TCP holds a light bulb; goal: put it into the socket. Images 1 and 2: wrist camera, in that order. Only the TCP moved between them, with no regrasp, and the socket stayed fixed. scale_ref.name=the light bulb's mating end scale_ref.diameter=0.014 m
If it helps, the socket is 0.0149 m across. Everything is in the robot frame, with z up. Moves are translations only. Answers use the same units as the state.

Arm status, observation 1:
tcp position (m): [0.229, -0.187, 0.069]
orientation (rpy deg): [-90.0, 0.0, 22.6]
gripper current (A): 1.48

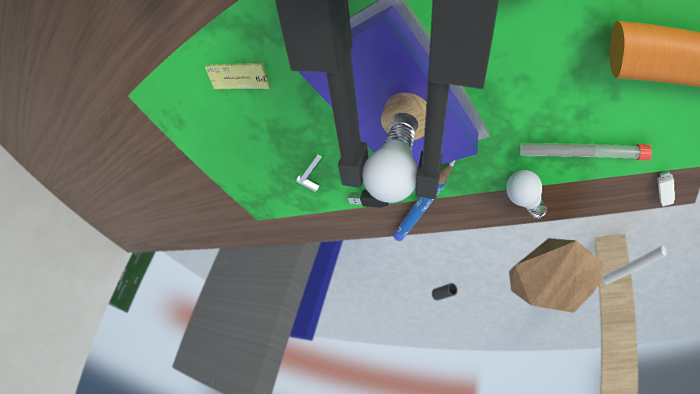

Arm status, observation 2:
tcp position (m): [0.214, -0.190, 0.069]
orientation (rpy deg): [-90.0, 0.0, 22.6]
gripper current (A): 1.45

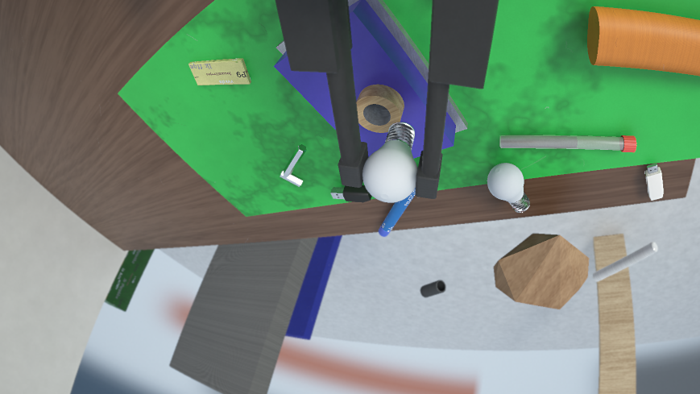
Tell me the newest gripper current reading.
1.45 A
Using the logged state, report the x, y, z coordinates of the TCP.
[0.214, -0.190, 0.069]
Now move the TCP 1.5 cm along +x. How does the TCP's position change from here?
[0.015, 0.000, 0.000]
